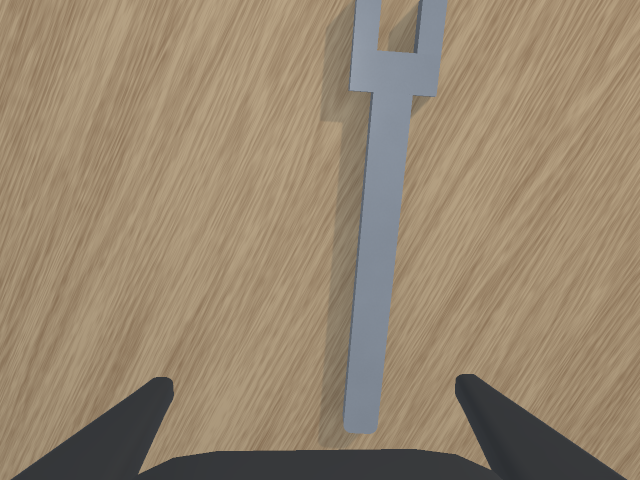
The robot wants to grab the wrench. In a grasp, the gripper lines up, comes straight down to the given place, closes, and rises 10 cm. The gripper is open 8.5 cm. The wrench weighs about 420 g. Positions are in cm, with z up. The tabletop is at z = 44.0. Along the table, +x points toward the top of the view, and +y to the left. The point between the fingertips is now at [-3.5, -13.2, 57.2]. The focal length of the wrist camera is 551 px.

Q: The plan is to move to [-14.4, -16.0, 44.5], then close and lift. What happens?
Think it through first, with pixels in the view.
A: Open fingertips: [288, 448] and [436, 446]
Their height above the table: 0.5 cm
Way in: clear.
Between the pads: nothing. They close 0.9 cm to the side of it.
Answer: The fingers miss it, and close on air.

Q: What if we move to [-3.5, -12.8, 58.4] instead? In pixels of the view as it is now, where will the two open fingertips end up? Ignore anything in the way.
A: [146, 411] and [450, 408]

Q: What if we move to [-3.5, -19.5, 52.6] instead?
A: [367, 327] and [587, 325]

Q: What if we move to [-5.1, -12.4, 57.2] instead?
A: [151, 435] and [427, 431]

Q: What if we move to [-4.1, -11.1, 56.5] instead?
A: [113, 395] and [383, 392]

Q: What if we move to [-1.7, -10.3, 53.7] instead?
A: [110, 293] and [350, 291]

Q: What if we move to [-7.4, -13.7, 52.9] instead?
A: [218, 424] and [434, 422]
